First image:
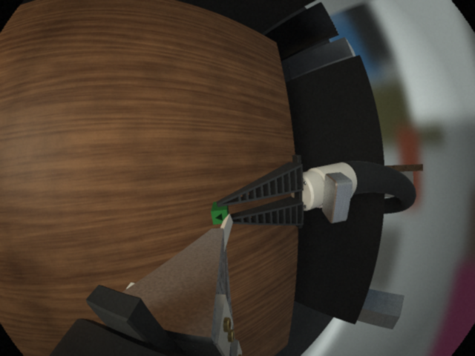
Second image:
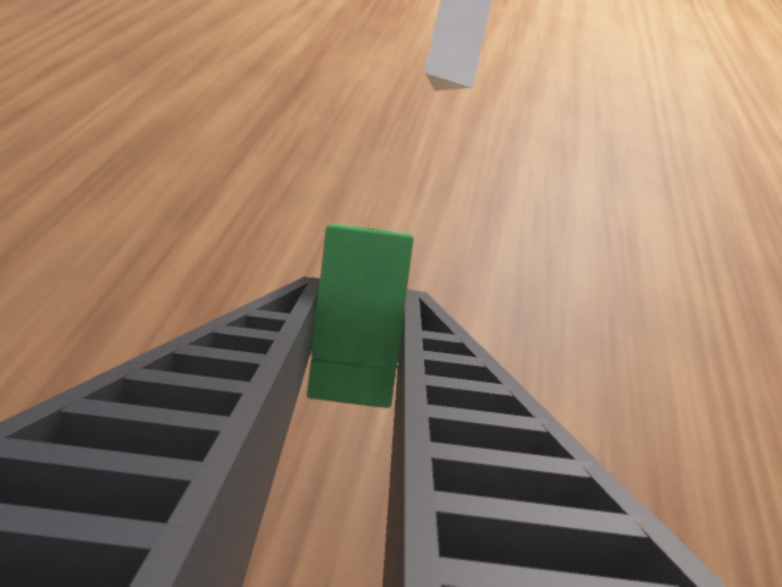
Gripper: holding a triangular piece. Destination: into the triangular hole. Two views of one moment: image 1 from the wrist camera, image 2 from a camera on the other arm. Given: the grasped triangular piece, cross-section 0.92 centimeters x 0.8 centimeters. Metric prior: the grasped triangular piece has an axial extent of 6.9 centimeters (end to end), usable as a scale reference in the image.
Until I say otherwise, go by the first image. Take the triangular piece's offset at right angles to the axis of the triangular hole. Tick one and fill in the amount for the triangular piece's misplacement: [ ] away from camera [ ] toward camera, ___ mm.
Toward camera, 12.2 mm
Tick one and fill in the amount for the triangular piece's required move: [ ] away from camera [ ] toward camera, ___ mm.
Away from camera, 12.2 mm
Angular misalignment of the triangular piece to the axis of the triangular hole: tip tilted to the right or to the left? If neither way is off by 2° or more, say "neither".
right
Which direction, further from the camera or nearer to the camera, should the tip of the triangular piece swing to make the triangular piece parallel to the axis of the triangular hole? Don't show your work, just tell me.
nearer
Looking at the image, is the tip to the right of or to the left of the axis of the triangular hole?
right
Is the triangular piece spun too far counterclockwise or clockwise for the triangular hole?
Counterclockwise
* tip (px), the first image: (228,218)
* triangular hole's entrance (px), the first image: (219,217)
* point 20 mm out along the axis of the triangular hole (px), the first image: (218,225)
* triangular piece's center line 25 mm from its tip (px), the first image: (224,229)
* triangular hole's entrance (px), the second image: (371,229)
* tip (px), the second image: (444,84)
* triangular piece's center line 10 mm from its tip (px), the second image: (455,29)
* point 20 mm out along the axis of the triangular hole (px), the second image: (384,129)
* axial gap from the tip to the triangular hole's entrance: 27.8 mm
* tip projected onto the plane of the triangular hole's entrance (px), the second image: (423,237)
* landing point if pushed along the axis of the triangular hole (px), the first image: (228,208)
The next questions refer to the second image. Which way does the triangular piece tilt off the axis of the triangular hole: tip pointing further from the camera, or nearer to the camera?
nearer
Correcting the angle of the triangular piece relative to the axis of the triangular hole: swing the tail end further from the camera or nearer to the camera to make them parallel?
nearer
